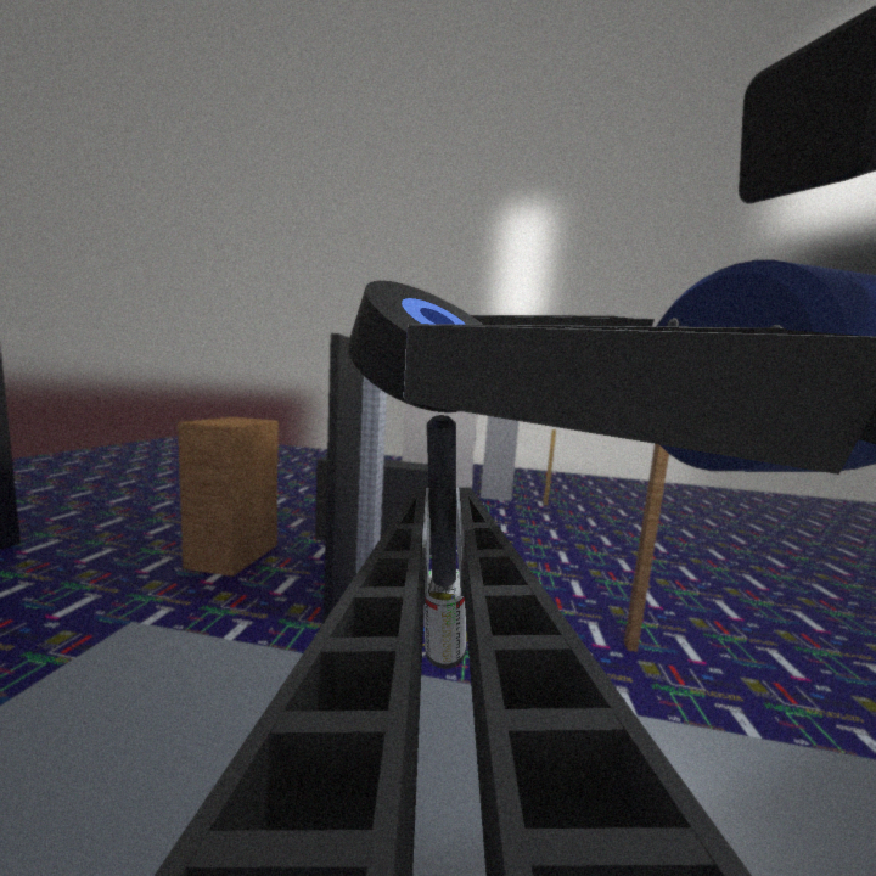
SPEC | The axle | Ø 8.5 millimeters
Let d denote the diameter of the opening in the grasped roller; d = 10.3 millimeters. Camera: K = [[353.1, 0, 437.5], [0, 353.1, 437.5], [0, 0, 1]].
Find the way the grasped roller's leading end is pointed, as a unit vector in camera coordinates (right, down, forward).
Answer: [-0.41, 0.73, 0.55]

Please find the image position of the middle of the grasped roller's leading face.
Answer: (414, 370)

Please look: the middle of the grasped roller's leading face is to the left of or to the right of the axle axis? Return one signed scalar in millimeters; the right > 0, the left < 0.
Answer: -7.0

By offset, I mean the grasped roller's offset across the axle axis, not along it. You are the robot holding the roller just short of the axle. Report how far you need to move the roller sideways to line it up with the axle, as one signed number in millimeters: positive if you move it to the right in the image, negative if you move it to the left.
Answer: +7.0 mm

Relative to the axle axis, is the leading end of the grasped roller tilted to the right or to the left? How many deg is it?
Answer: left, 25 degrees

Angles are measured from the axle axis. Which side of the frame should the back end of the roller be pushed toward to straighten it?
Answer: Left

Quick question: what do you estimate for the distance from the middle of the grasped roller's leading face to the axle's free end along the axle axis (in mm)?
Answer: 12.7 mm

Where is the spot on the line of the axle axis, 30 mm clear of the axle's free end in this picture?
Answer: (438, 304)

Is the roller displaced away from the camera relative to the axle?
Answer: Yes

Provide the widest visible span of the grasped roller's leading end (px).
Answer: 139 px

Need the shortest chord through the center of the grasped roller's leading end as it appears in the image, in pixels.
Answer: 61 px

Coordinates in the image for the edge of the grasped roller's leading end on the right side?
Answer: (474, 393)

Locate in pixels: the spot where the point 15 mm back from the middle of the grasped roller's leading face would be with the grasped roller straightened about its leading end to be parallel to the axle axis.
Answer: (412, 314)

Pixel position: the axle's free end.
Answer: (441, 417)

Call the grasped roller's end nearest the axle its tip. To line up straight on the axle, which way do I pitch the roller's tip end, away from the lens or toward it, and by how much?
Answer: Toward the lens, 16°

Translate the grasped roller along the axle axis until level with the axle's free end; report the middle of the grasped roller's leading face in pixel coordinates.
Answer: (416, 413)
